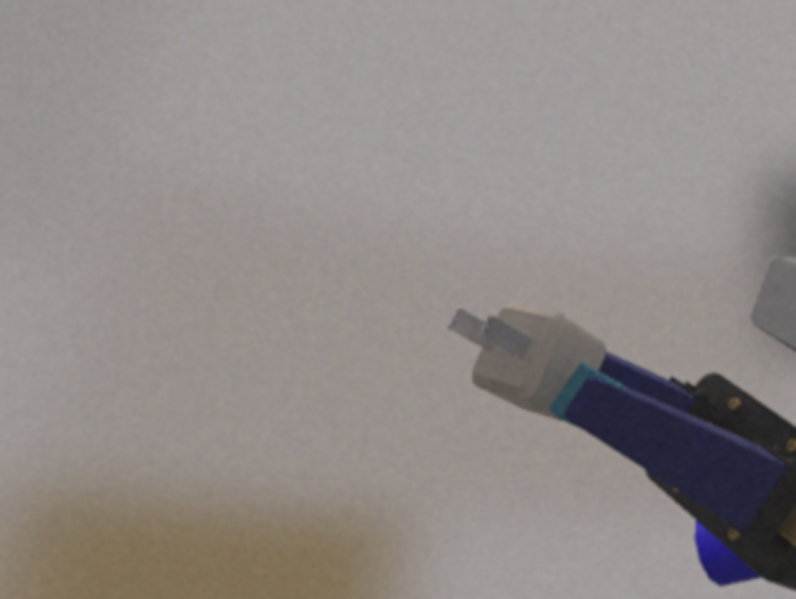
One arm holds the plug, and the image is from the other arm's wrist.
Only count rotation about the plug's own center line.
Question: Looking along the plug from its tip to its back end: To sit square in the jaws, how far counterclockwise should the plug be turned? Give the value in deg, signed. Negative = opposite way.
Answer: -18
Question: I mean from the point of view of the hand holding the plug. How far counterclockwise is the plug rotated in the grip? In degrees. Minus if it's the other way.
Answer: -18
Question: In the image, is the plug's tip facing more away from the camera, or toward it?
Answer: Toward
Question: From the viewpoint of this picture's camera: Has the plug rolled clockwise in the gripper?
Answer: No
